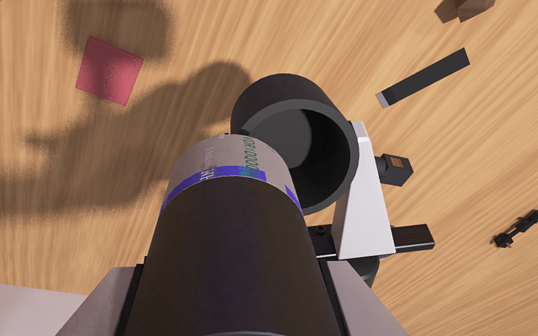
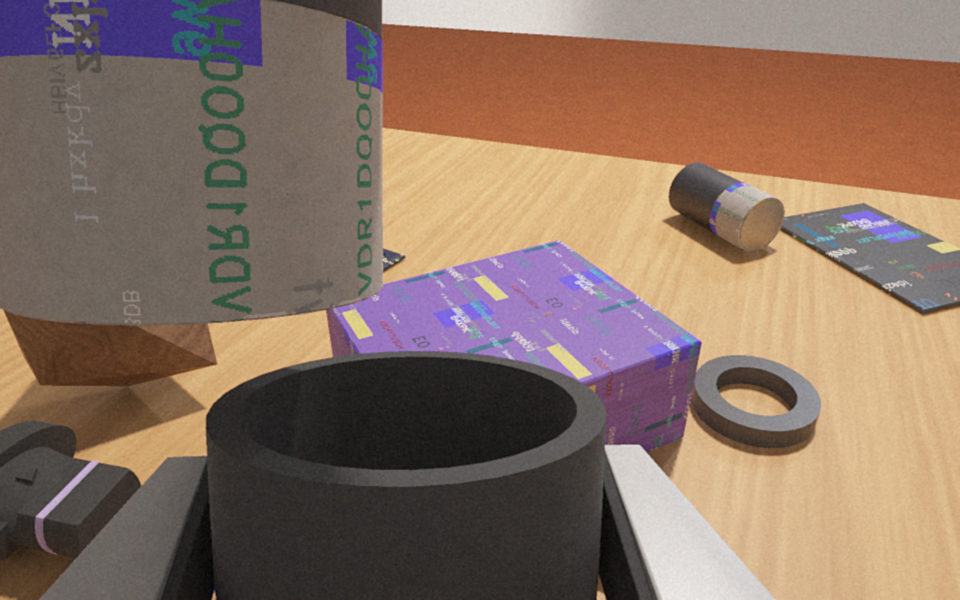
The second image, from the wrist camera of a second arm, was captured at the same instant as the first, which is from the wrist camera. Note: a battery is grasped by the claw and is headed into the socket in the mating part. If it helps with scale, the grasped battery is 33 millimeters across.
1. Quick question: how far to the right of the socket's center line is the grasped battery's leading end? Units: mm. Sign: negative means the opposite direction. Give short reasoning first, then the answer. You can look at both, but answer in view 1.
Tip at [231, 190], socket at [295, 162]
Gap along the axis ≈ 11.5 mm
Pushed straight in, it lands at [231, 171]
Its miss has a component of 64.6 px to the left
Scale that way ≈ 3.35 px/mm
Offset = 64.6 / 3.35 = 19.3 mm
Answer: -19.3

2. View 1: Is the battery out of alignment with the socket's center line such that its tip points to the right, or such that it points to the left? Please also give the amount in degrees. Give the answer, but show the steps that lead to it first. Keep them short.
Tip at [231, 190]
30 mm back along its center line: [232, 264]
If it were straight, that would be at [231, 264]
The difference has a component of 1.2 px to the right
At about 5.0 px/mm, that's 1.2 / 5.0 = 0.2 mm
Its rear end leans asin(0.2 / 30) = 0° that way
Answer: 0 degrees
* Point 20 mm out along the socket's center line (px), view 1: [307, 196]
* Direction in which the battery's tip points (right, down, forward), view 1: [-0.10, -0.44, 0.89]
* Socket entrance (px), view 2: [411, 400]
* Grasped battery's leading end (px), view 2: [206, 289]
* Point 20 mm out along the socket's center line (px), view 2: [411, 201]
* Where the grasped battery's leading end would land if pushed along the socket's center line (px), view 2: [213, 405]
